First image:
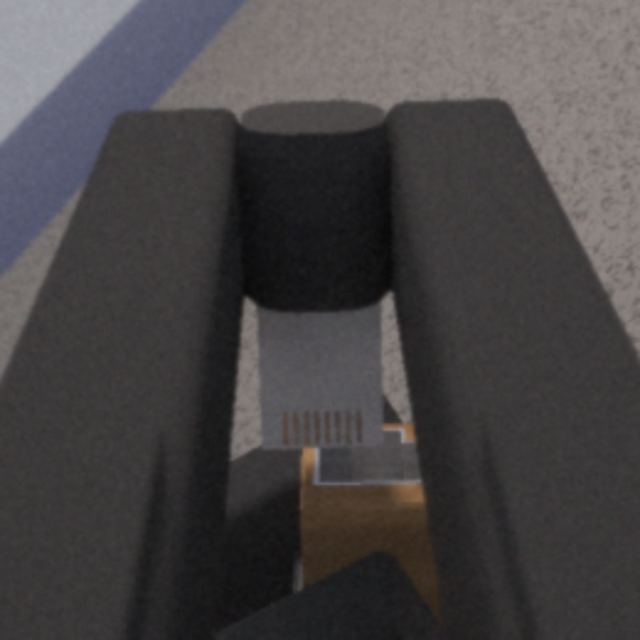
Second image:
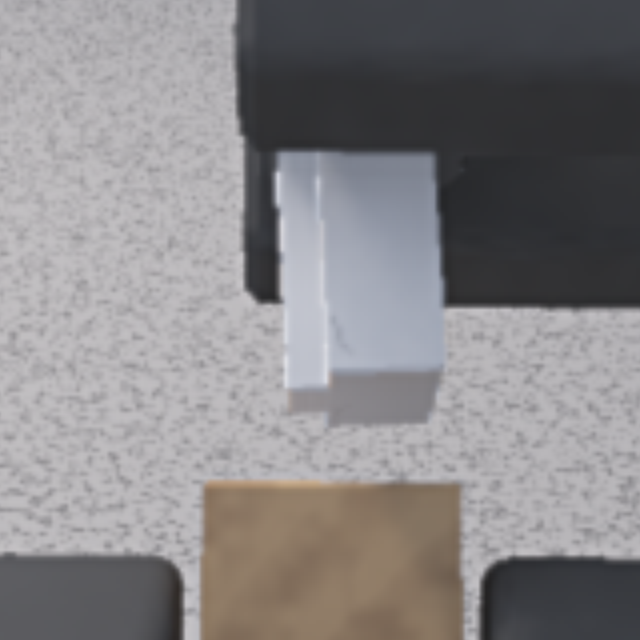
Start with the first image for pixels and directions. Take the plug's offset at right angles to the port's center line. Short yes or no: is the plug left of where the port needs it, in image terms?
Yes

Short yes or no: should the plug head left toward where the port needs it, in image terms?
No

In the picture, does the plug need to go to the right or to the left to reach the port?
It needs to go to the right.

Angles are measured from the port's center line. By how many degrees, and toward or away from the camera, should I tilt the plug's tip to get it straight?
3 degrees, away from the camera.

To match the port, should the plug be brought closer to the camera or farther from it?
Farther

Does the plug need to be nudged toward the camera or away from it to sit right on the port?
Away from it

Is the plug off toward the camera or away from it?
toward
